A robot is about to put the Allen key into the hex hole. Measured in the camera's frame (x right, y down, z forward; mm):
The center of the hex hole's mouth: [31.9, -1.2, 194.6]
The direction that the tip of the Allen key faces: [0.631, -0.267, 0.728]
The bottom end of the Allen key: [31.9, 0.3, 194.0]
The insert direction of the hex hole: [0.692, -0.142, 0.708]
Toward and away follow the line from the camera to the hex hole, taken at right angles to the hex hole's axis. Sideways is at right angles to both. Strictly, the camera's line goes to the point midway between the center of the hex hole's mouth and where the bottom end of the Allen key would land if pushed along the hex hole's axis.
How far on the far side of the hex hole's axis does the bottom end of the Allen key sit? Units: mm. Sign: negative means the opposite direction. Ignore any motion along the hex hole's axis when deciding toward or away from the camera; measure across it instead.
-0.2
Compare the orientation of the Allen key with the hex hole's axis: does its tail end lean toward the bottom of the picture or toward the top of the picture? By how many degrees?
8 degrees down
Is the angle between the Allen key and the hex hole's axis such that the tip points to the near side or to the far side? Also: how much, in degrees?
2 degrees to the far side
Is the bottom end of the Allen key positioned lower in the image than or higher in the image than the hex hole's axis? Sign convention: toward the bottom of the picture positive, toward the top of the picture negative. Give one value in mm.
+1.4
